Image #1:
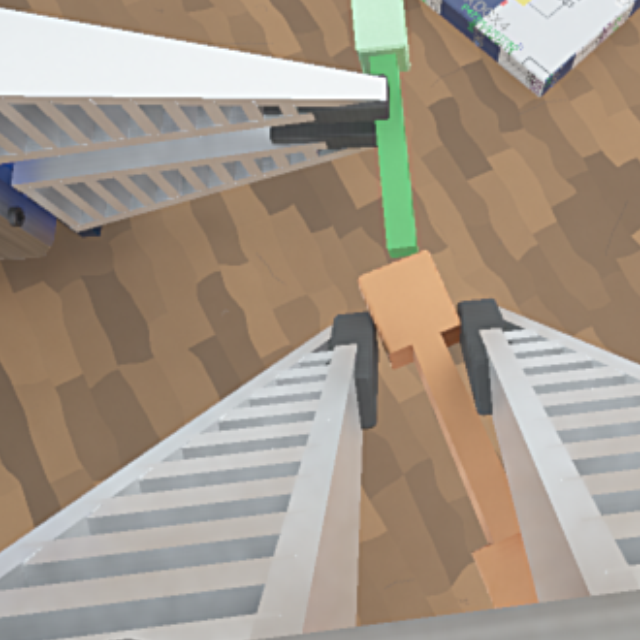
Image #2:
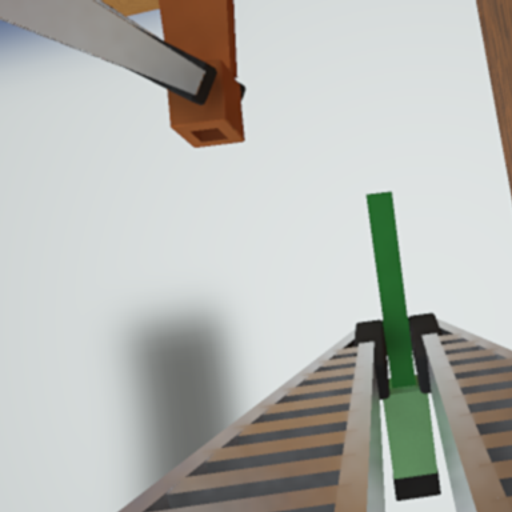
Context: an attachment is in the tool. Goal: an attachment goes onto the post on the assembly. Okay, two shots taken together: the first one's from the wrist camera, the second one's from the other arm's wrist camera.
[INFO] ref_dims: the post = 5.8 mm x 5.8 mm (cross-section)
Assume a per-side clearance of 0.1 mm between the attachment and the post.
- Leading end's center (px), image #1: (394, 274)
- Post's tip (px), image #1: (403, 252)
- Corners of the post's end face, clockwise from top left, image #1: (387, 249), (415, 245), (418, 254), (391, 258)
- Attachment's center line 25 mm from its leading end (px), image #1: (455, 415)
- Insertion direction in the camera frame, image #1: [-0.11, -0.95, 0.29]
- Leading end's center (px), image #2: (209, 135)
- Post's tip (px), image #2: (378, 192)
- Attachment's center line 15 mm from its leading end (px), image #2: (203, 68)
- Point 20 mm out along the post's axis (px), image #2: (366, 98)
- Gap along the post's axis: 16 mm
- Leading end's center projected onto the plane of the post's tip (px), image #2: (224, 210)
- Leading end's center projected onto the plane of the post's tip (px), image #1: (385, 183)
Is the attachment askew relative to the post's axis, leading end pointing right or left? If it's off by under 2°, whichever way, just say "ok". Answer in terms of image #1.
Left
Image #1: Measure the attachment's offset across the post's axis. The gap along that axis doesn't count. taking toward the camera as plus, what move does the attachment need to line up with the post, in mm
-35 mm
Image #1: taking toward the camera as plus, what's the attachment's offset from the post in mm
+35 mm
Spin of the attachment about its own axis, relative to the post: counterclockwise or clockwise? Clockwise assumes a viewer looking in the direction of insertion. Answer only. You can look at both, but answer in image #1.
Clockwise
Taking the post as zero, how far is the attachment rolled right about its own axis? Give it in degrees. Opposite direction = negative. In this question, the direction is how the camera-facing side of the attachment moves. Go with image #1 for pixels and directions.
4.0
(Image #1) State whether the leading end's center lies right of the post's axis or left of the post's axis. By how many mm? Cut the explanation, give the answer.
2 mm left
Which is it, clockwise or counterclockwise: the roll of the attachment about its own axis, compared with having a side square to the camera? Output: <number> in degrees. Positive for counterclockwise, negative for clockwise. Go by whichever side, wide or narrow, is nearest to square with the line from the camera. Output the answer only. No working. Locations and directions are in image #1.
-4.4
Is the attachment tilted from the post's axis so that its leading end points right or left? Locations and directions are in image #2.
Left
